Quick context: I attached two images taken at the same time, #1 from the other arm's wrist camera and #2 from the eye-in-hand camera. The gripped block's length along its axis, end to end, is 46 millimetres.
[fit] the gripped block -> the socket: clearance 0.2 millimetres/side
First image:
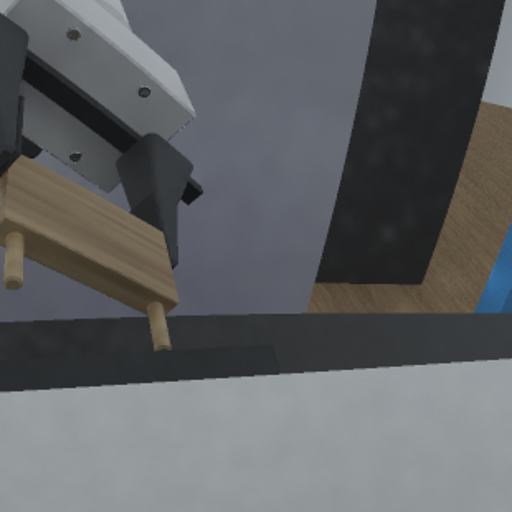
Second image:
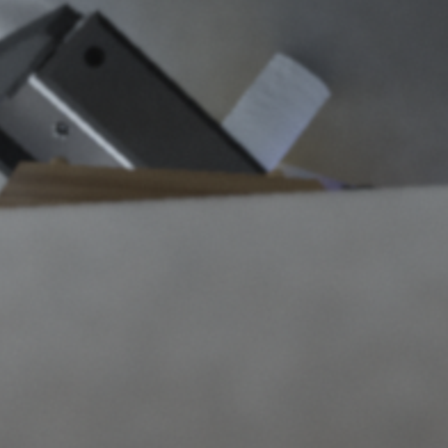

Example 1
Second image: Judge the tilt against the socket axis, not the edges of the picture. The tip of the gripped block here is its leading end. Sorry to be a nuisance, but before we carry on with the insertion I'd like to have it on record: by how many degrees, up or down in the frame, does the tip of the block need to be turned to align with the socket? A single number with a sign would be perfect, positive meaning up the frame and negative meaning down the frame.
-2°
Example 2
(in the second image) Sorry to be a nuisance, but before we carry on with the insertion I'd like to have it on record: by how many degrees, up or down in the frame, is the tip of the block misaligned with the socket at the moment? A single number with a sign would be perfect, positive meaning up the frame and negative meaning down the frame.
+2°
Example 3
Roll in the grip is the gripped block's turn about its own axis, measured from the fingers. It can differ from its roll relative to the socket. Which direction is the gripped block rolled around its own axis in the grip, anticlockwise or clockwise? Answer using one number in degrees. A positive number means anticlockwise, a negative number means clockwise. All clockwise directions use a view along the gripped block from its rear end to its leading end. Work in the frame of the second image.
-7
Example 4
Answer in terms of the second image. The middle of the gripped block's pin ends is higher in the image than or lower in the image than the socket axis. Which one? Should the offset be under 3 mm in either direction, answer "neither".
Lower
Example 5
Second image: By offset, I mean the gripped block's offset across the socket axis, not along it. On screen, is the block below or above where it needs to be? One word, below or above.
below
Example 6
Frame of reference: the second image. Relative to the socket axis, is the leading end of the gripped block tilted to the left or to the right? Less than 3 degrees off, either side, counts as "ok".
Right
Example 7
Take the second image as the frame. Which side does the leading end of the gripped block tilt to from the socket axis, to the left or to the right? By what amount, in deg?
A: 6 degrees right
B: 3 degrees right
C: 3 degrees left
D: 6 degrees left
A
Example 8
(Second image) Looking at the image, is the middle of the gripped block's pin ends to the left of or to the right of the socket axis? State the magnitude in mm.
Left, 1.7 mm
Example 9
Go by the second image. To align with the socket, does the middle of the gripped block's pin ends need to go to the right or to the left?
Right
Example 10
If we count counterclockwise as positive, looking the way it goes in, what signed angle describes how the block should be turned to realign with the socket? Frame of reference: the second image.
-40°
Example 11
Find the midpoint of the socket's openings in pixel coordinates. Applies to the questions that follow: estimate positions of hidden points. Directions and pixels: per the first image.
(78, 387)
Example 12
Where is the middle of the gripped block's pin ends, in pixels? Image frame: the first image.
(93, 320)
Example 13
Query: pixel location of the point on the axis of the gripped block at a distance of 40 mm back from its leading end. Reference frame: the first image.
(83, 213)
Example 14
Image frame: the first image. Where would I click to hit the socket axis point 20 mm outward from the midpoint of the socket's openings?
(79, 325)
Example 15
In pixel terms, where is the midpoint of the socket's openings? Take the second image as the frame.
(168, 124)
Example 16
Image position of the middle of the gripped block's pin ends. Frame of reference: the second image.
(168, 171)
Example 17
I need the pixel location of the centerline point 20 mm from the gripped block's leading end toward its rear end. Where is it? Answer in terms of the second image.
(169, 198)
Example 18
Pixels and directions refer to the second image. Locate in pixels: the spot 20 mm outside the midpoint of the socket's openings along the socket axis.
(181, 138)
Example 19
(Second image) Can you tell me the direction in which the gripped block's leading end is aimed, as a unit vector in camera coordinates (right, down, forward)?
[0.00, -0.27, 0.96]
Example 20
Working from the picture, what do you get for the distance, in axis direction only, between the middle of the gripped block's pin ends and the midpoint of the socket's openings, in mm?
13.8 mm
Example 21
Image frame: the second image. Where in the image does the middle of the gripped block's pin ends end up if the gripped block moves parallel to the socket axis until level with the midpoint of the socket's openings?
(159, 160)
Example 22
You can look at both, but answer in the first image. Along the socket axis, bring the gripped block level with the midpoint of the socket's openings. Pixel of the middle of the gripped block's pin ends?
(93, 364)
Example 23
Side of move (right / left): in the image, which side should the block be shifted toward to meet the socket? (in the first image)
Left
